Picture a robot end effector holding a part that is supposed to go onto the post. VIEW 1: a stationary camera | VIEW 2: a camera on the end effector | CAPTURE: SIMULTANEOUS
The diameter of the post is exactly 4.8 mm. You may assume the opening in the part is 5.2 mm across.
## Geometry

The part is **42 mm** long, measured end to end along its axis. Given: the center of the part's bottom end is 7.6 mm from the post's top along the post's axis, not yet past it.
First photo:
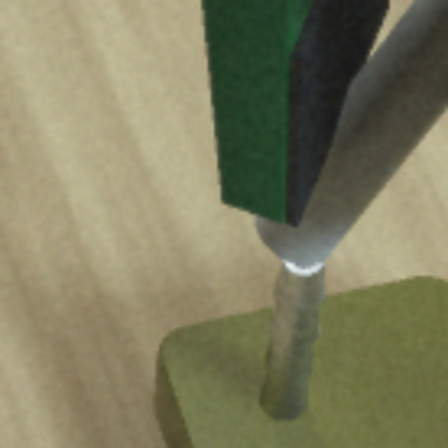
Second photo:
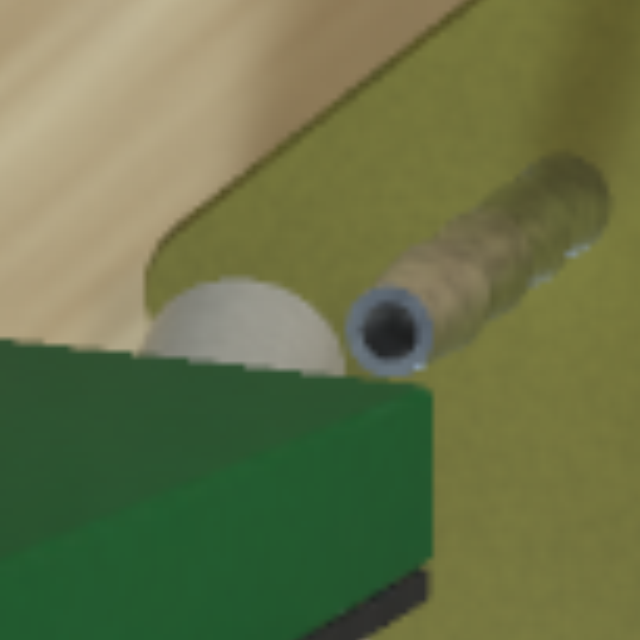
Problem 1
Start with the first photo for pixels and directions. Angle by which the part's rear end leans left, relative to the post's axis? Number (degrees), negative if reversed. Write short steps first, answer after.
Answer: Leading end at [292, 231]
20 mm back along its center line: [395, 99]
If it were straight, that would be at [311, 92]
The difference has a component of 85.2 px right
At about 11.84 px/mm, that's 85.2 / 11.84 = 7.2 mm
Its rear end leans asin(7.2 / 20) = 21° that way, so its leading end points left
Final answer: -21

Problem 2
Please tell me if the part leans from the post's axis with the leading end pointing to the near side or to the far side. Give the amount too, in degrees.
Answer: near side, 5 degrees

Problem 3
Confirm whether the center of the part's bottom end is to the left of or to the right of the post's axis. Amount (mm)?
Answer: left, 1.3 mm

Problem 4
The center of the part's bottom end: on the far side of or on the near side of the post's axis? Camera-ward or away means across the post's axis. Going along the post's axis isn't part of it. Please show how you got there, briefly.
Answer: The first photo: leading end at [292, 231], post at [303, 258]
The second photo: leading end at [244, 362], post at [389, 331]
Let g be the gap along the axis, d the offset away from the first photo's camera, and s the offset to the right in the first photo
s ≈ -1.3 mm
In the first photo it looks 2.2 mm out along the axis: 0.59 g + 0.81 d = 2.2
In the second photo it looks 5.0 mm out along the axis: 0.41 g - 0.84 d + 0.36 s = 5.0
Solving: g = 7.6 mm, d = -2.8 mm
Final answer: near side
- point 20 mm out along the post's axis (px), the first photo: [322, 123]
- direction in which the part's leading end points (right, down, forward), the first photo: [-0.38, 0.59, 0.71]
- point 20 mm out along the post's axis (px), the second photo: [190, 479]
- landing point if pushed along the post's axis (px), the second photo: [317, 312]
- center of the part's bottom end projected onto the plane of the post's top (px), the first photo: [285, 281]

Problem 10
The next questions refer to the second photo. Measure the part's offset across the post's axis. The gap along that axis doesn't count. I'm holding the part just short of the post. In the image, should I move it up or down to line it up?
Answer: down

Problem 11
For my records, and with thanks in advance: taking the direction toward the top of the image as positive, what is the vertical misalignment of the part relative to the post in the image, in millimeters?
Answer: +0.6 mm

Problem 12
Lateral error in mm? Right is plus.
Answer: -3.1 mm

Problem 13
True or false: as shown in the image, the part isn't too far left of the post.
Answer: False
